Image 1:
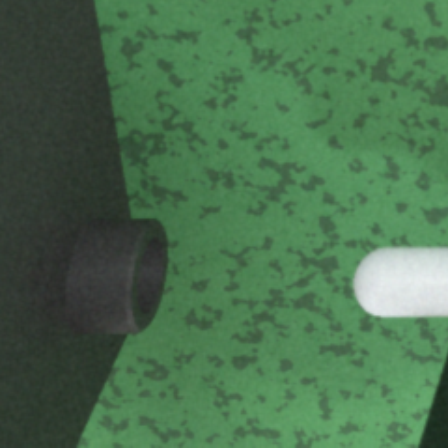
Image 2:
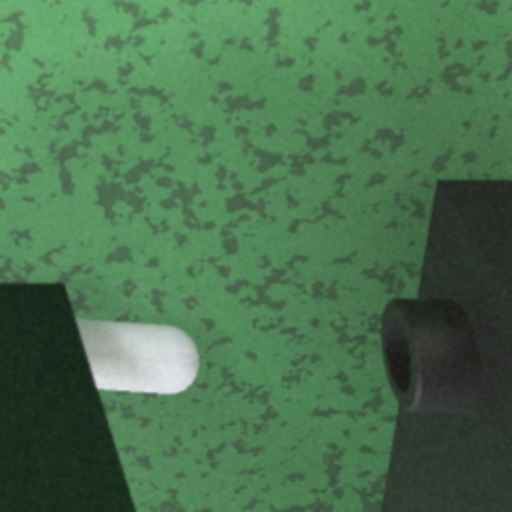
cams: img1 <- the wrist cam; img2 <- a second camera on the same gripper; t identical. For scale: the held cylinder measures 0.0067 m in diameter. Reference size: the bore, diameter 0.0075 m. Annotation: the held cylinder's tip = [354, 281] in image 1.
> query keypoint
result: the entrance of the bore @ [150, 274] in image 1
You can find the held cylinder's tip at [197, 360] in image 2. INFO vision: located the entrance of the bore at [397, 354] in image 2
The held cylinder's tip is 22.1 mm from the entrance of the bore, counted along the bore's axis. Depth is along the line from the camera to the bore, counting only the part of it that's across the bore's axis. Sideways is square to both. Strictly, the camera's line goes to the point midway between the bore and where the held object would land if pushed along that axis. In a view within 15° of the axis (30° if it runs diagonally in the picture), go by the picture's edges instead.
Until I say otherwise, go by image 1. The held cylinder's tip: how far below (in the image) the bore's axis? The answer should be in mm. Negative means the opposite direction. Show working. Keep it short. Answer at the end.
Leading end at [354, 281], bore at [150, 274]
Gap along the axis ≈ 22.1 mm
Pushed straight in, it lands at [147, 281]
Its miss has a component of 6.6 px down in the image
Scale that way ≈ 10.38 px/mm
Offset = 6.6 / 10.38 = 0.6 mm
Answer: 0.6
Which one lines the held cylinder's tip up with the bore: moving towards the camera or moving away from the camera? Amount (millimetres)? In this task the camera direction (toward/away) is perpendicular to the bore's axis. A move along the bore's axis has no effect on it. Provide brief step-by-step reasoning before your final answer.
Image 1: leading end at [354, 281], bore at [150, 274]
Image 2: leading end at [197, 360], bore at [397, 354]
Let g be the gap along the axis, d the offset away from image 1's camera, and s the offset downward in image 1
s ≈ 0.6 mm
In image 1 it looks 20.7 mm out along the axis: 0.95 g + 0.33 d = 20.7
In image 2 it looks 0.7 mm across the axis (down is positive): -1.0 d + 0.01 s = 0.7
Solving: g = 22.0 mm, d = -0.7 mm
Answer: Away, 0.7 mm
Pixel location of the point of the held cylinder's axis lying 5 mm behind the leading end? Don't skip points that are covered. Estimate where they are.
[401, 281]
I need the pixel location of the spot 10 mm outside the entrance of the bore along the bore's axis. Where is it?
[243, 274]
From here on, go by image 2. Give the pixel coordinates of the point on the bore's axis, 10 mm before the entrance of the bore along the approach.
[306, 354]
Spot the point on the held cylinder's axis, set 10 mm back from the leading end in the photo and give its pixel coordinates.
[106, 354]
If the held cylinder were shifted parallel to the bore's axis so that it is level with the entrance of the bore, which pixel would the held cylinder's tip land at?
[400, 360]
